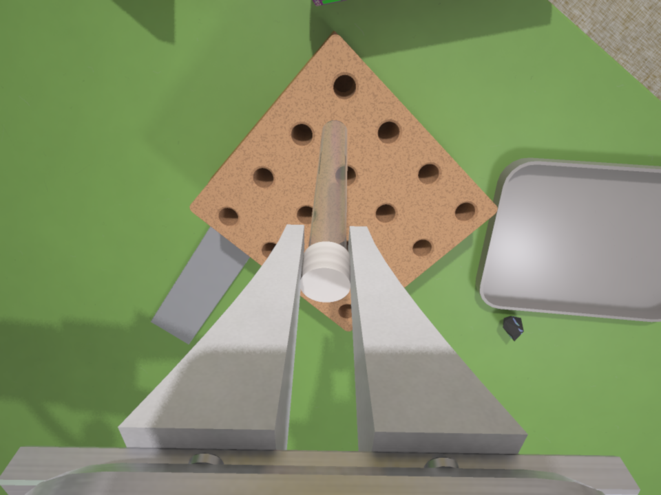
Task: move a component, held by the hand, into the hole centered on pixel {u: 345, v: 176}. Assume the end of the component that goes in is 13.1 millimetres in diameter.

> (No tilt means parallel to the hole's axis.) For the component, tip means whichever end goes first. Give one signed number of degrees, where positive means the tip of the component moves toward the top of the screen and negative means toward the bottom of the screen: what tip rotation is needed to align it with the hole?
-15
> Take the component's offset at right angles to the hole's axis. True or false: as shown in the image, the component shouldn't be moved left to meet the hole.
True
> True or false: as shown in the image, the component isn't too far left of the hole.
False
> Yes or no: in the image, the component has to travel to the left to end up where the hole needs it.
No
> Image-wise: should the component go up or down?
Down
